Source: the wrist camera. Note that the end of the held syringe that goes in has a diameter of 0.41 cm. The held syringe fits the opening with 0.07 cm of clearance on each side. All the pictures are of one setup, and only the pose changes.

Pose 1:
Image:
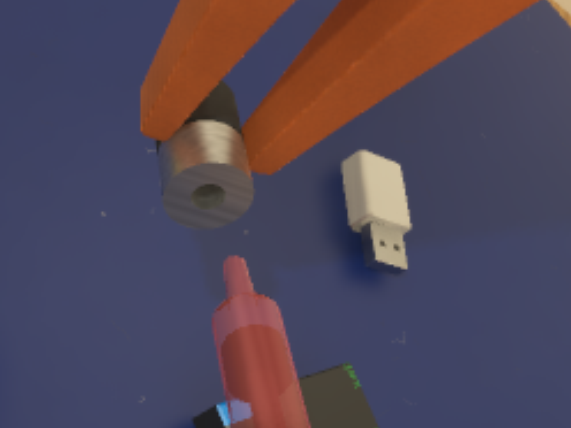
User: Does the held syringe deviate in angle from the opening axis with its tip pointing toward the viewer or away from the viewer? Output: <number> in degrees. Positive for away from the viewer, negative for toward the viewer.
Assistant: 9

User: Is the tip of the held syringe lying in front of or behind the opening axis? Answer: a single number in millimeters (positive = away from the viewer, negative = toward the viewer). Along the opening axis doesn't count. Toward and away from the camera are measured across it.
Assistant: -2.7
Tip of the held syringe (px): [234, 264]
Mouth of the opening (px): [208, 196]
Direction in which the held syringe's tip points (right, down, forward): [-0.23, -0.65, 0.72]
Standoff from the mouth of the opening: 17.6 mm

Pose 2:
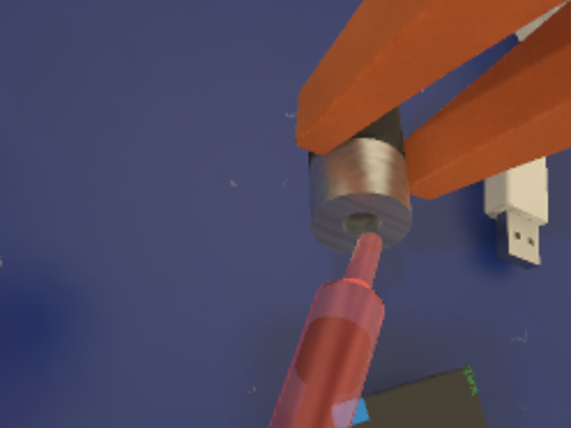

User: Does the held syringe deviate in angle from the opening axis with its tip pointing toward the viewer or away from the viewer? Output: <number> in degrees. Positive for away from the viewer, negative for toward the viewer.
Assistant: 8

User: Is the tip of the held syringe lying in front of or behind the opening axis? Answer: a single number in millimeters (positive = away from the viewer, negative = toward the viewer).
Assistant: -1.5
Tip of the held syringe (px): [371, 240]
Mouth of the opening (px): [361, 224]
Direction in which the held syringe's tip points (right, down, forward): [0.24, -0.75, 0.62]
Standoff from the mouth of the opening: 4.2 mm

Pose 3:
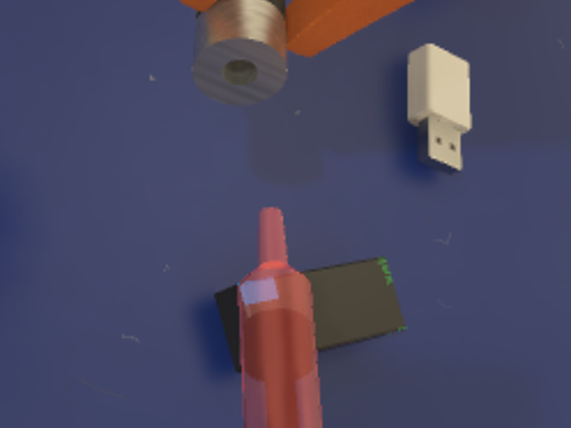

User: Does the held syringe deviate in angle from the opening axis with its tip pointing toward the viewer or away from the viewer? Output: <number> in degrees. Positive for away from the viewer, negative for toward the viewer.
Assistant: -1
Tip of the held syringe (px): [270, 214]
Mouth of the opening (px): [239, 72]
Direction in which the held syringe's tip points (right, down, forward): [-0.10, -0.85, 0.52]
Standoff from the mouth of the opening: 28.1 mm

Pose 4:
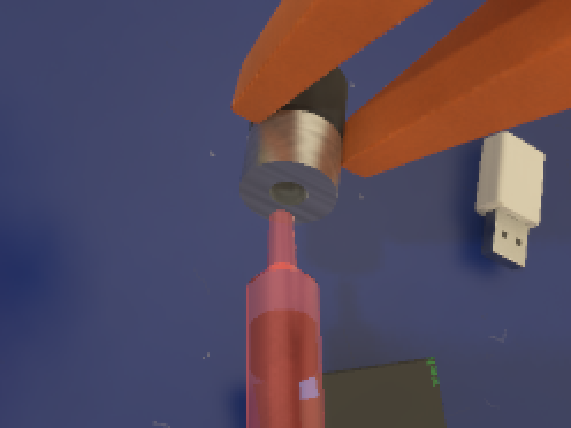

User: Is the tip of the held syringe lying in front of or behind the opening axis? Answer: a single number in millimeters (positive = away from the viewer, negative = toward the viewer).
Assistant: -5.5
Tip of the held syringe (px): [281, 217]
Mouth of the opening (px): [288, 193]
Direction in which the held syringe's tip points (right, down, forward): [-0.06, -0.84, 0.54]
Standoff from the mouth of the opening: 8.9 mm

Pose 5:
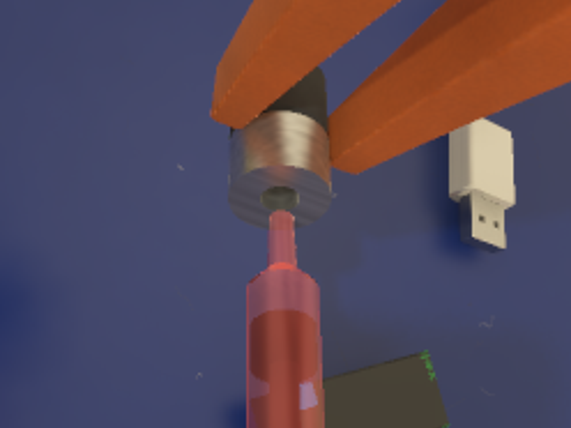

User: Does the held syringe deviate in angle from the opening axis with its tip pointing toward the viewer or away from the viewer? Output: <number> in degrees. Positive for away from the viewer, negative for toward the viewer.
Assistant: 0

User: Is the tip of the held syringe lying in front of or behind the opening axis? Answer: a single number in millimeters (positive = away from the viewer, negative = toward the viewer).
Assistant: -0.4
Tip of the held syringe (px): [281, 217]
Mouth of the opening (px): [279, 198]
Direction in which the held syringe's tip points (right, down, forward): [-0.06, -0.84, 0.54]
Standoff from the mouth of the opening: 3.7 mm

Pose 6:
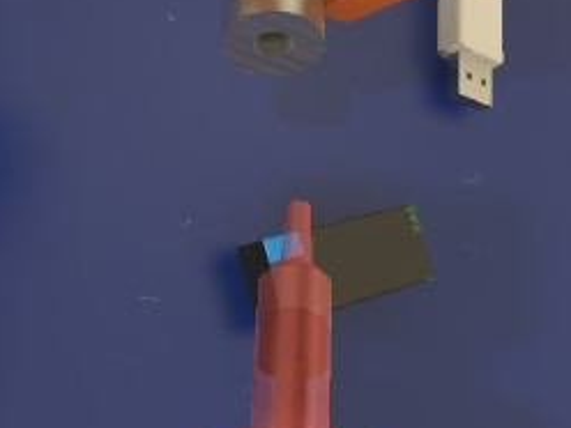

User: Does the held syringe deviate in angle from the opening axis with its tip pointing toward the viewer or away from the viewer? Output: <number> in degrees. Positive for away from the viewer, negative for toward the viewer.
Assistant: 3

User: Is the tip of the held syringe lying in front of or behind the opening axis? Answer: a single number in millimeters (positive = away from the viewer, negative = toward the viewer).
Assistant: 7.0
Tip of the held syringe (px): [298, 207]
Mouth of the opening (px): [273, 44]
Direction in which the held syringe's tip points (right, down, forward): [0.00, -0.88, 0.48]
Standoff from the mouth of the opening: 23.1 mm

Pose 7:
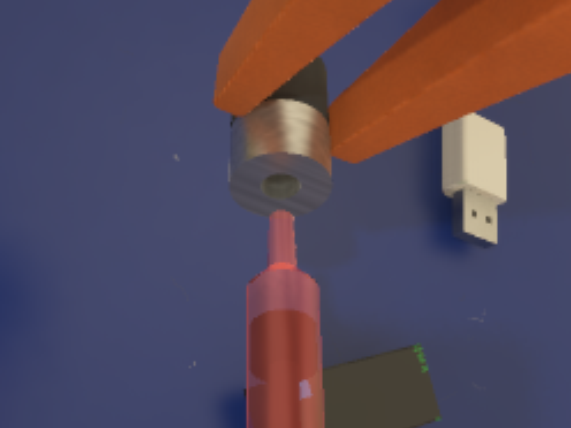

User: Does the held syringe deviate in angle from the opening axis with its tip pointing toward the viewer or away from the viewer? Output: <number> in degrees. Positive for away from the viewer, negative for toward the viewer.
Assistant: 0

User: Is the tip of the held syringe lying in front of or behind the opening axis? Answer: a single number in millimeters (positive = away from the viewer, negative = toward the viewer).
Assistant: 0.0
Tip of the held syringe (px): [281, 217]
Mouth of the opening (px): [280, 186]
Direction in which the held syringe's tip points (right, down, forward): [-0.06, -0.84, 0.54]
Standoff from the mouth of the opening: 5.7 mm
